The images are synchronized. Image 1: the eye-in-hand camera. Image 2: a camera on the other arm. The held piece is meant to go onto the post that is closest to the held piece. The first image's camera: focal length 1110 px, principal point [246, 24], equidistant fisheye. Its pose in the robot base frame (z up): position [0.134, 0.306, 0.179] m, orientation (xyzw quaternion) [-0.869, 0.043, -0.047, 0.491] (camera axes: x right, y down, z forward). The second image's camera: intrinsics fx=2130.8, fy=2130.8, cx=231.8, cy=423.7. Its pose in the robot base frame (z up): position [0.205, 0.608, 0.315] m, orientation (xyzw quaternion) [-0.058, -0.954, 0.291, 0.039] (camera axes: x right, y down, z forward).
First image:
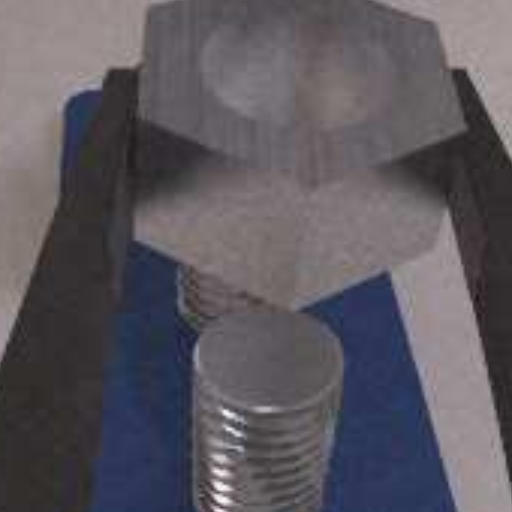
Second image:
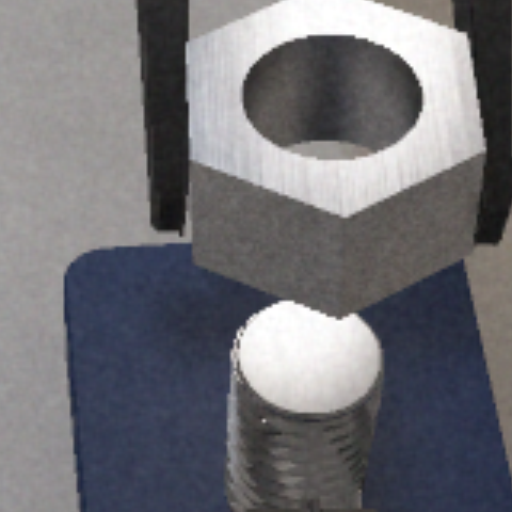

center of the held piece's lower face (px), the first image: [282, 187]
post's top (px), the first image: [269, 353]
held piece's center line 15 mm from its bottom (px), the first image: [294, 100]
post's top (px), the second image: [309, 355]
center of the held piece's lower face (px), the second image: [327, 201]
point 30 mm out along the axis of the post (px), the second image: [324, 231]
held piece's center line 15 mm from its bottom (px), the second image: [330, 124]
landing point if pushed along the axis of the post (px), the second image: [309, 347]
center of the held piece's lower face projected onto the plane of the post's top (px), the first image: [268, 360]
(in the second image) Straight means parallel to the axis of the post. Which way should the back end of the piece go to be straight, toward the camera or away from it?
Toward the camera, by 3°.
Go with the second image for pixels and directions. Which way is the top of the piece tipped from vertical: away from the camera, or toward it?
away
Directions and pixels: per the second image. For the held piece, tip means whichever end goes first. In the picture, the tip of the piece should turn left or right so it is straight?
left
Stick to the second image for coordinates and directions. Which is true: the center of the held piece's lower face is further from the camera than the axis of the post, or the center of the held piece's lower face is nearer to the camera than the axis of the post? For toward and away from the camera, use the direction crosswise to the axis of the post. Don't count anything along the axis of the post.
further
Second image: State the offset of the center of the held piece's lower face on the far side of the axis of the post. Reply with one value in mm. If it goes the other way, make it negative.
1.4
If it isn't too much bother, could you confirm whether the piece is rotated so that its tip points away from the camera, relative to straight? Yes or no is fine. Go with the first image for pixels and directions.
Yes
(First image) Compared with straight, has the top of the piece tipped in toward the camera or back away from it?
It has tipped 4 degrees in toward the camera.
